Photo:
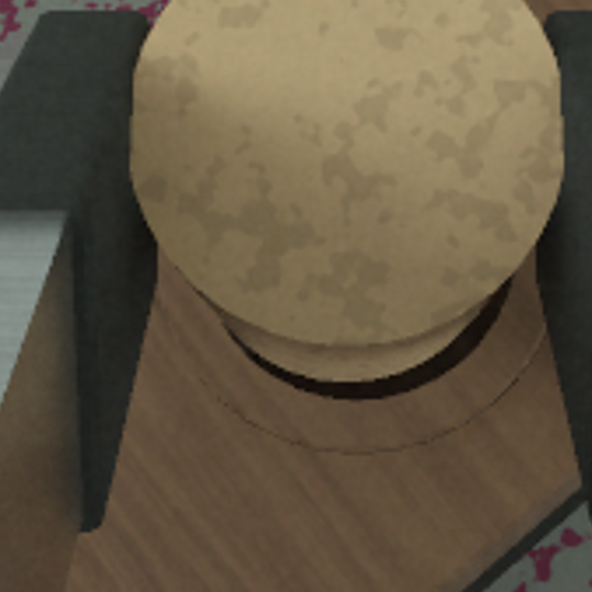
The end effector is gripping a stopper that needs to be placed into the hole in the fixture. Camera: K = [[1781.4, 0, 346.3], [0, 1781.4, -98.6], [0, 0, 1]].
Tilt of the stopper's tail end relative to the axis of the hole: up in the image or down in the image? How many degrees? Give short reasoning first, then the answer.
Leading end at (346, 221)
30 mm back along its center line: (346, 126)
If it were straight, that would be at (312, 127)
The difference has a component of 0.7 px up in the image
At about 14.57 px/mm, that's 0.7 / 14.57 = 0.0 mm
Its tail end leans asin(0.0 / 30) = 0° that way
Answer: 0°

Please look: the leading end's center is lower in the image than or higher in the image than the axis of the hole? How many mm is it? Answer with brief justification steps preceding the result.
Leading end at (346, 221), hole at (357, 235)
Gap along the axis ≈ 12.4 mm
Pushed straight in, it lands at (357, 251)
Its miss has a component of 15.2 px down in the image
Scale that way ≈ 11.22 px/mm
Offset = 15.2 / 11.22 = 1.4 mm
Answer: 1.4 mm lower

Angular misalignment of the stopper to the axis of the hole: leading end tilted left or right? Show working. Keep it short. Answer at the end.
Leading end at (346, 221)
30 mm back along its center line: (346, 126)
If it were straight, that would be at (312, 127)
The difference has a component of 34.5 px right
At about 14.91 px/mm, that's 34.5 / 14.91 = 2.3 mm
Its tail end leans asin(2.3 / 30) = 4° that way, so its leading end points left
Answer: Left

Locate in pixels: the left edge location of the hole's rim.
(199, 238)

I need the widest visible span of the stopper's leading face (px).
311

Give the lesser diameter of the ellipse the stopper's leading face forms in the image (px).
307

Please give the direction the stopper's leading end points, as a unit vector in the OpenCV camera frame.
[0.00, 0.38, 0.93]

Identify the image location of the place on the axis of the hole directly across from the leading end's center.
(347, 205)
